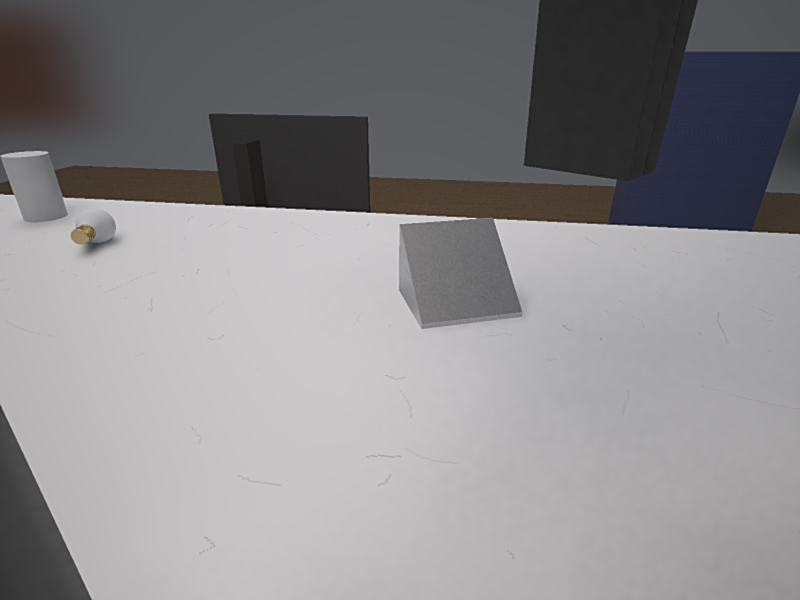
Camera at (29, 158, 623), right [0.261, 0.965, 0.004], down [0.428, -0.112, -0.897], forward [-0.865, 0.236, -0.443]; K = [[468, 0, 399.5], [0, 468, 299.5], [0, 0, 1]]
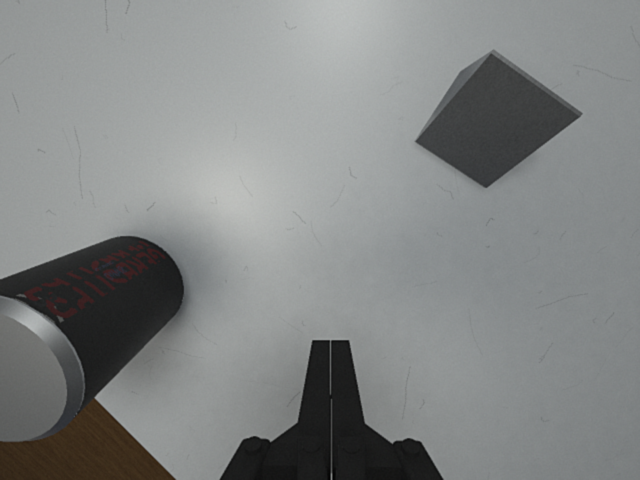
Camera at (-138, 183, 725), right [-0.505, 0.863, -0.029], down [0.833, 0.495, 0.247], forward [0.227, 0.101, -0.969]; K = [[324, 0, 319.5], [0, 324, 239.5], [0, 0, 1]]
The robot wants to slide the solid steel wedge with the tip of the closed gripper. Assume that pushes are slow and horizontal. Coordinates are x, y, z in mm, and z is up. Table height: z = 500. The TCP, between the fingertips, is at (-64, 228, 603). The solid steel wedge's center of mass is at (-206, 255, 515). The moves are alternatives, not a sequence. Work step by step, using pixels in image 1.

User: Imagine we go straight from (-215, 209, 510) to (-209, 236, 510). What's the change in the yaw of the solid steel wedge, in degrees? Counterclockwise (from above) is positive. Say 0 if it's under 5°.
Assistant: Center of mass: (454, 275)
Path: (373, 284) to (421, 283)
Looking along the push, its line passes 1 mm right of the center of mass.
That leaves almost no lever to turn it.
Answer: 0

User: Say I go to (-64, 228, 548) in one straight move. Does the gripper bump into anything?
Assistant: Path of the gripper's tip: (587, 168) to (551, 371)
Height above the table: 103 mm to 48 mm
Nothing is in the way.
Answer: No

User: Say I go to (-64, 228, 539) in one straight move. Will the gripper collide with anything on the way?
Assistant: Path of the gripper's tip: (587, 168) to (547, 395)
Height above the table: 103 mm to 39 mm
Nothing is in the way.
Answer: No

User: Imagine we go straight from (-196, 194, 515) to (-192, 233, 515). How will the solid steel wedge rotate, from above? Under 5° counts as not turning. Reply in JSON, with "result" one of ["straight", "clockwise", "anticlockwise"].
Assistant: Center of mass: (454, 275)
Path: (353, 293) to (425, 288)
Looking along the push, its line passes 17 mm right of the center of mass.
Pushing on the right turns it counterclockwise.
Answer: {"result": "anticlockwise"}

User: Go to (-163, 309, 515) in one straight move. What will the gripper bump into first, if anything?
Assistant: Path of the gripper's tip: (587, 168) to (576, 295)
Height above the table: 103 mm to 15 mm
Nothing is in the way.
Answer: Nothing

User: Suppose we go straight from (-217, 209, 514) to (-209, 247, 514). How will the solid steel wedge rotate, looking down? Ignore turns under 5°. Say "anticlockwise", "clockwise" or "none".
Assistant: Center of mass: (454, 275)
Path: (372, 276) to (439, 275)
Looking along the push, its line passes 1 mm left of the center of mass.
That leaves almost no lever to turn it.
Answer: none
